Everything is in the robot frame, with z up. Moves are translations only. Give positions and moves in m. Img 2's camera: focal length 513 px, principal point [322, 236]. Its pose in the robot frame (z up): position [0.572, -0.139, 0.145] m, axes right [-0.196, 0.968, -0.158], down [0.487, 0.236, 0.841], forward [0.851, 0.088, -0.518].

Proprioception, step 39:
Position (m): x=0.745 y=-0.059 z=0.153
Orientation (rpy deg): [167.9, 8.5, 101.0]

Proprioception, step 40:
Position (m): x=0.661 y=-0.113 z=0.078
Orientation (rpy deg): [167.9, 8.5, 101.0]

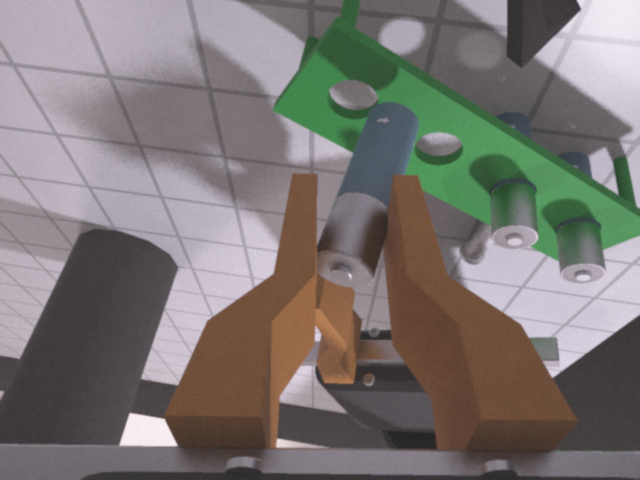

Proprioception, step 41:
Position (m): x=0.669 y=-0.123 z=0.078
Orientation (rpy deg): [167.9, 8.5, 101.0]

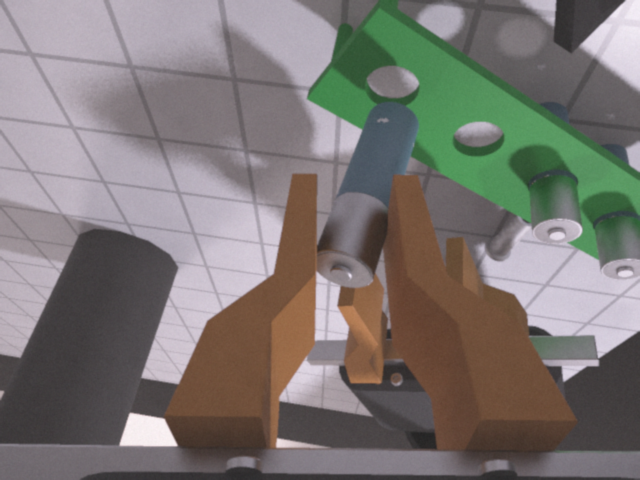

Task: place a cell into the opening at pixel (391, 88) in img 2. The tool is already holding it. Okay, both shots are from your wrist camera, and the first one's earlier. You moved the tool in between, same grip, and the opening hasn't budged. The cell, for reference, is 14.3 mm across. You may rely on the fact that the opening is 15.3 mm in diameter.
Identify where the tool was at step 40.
x=0.661 y=-0.113 z=0.078

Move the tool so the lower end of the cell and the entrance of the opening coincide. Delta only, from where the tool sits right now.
x=-0.002 y=-0.002 z=-0.011
